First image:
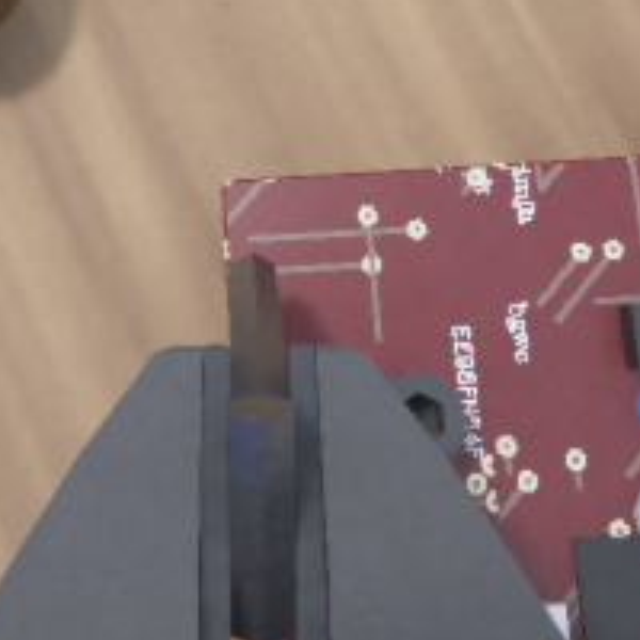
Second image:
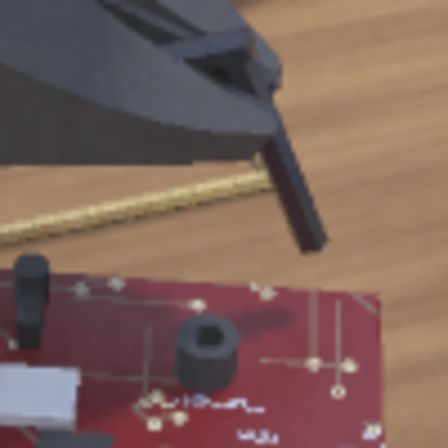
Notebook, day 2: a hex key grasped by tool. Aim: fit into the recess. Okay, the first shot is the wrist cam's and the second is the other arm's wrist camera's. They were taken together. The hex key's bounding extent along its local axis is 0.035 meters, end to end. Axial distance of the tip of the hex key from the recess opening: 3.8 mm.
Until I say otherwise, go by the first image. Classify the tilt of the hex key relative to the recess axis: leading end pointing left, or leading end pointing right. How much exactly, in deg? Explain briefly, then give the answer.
Leading end at x=252, y=275
30 mm back along its center line: x=261, y=423
If it were straight, that would be at x=251, y=238
The difference has a component of 8.8 px right
At about 15.87 px/mm, that's 8.8 / 15.87 = 0.6 mm
Its rear end leans asin(0.6 / 30) = 1° that way, so its leading end points left
Answer: Left, 1°
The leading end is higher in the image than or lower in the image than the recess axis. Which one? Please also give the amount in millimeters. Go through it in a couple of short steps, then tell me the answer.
Leading end at x=252, y=275, recess at x=420, y=419
Gap along the axis ≈ 3.8 mm
Pushed straight in, it lands at x=253, y=279
Its miss has a component of 140.7 px toward the top of the picture
Scale that way ≈ 11.91 px/mm
Offset = 140.7 / 11.91 = 11.8 mm
Answer: Higher, 11.8 mm
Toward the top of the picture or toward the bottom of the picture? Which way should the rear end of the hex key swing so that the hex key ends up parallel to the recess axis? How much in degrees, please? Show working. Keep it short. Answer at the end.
Leading end at x=252, y=275
30 mm back along its center line: x=261, y=423
If it were straight, that would be at x=251, y=238
The difference has a component of 183.8 px toward the bottom of the picture
At about 16.44 px/mm, that's 183.8 / 16.44 = 11.2 mm
Its rear end leans asin(11.2 / 30) = 22° that way, so its leading end points toward the top of the picture
Answer: Up, 22°
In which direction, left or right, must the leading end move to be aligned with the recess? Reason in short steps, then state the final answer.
Leading end at x=252, y=275, recess at x=420, y=419
Gap along the axis ≈ 3.8 mm
Pushed straight in, it lands at x=253, y=279
Its miss has a component of 164.4 px left
Scale that way ≈ 11.45 px/mm
Offset = 164.4 / 11.45 = 14.4 mm
Answer: Right
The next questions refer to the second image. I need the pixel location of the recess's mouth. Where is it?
x=208, y=336
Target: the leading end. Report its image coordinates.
x=312, y=244
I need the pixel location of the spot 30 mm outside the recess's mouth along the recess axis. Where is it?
x=224, y=152
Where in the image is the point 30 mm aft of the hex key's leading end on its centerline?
x=241, y=65
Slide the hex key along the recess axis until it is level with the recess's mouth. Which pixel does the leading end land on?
x=310, y=266
